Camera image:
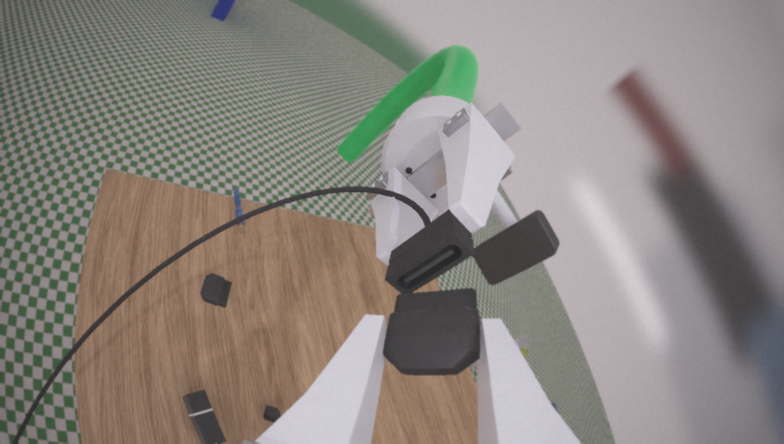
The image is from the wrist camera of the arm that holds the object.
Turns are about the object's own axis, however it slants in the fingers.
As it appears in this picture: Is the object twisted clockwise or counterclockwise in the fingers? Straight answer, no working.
counterclockwise
